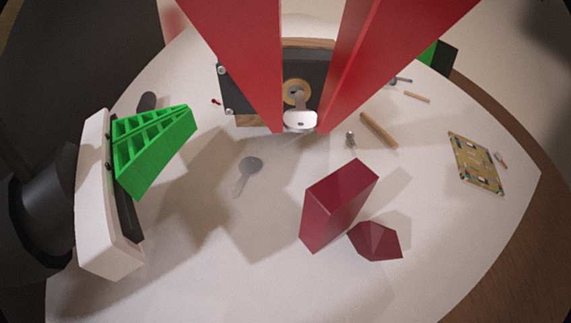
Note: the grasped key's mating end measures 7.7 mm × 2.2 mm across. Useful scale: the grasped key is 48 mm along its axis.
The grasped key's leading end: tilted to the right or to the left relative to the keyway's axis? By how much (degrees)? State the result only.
2° right
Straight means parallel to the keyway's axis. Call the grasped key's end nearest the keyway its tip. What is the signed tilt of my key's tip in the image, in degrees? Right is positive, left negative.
2°
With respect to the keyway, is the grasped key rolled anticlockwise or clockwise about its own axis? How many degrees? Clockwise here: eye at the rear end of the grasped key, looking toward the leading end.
Hard to tell from this view: somewhere between 8° clockwise and 20° anticlockwise. A closer look or another angle would help.
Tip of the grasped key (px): (299,91)
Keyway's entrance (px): (295,92)
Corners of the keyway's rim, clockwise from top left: (290,90), (300,91), (300,93), (290,93)
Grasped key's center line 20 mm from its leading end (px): (299,105)
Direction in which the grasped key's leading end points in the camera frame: [0.04, -0.76, 0.65]
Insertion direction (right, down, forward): [0.00, -0.74, 0.67]
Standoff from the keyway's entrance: 1.5 mm
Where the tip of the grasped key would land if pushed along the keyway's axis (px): (299,90)
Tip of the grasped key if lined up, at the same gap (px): (295,93)
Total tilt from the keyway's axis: 3°
